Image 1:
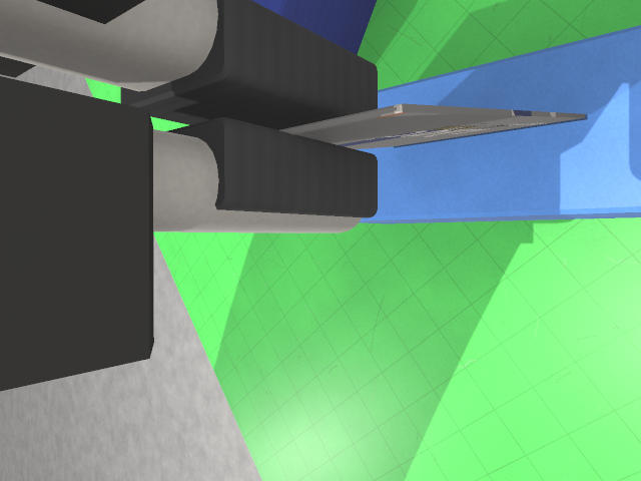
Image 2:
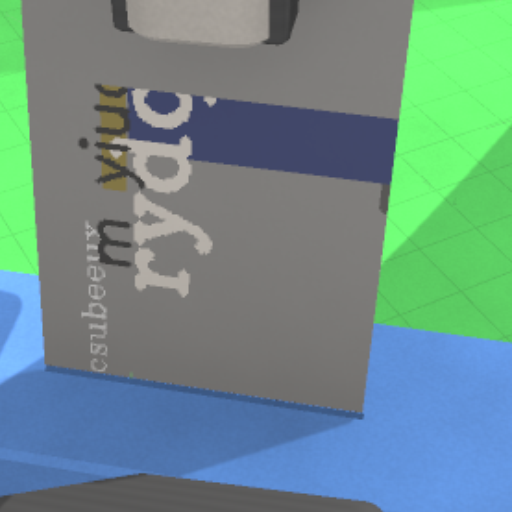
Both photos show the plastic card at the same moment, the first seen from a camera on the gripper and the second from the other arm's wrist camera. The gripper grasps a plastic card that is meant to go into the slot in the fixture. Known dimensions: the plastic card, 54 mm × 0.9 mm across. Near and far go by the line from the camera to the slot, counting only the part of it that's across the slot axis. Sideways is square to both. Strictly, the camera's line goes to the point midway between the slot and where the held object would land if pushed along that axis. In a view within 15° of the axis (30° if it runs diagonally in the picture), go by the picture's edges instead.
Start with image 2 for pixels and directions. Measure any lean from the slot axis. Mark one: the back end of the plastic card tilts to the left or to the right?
right
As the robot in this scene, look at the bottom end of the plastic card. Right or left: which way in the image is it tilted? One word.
left
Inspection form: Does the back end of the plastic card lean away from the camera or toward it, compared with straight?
The back end leans 10.2° away from the camera.
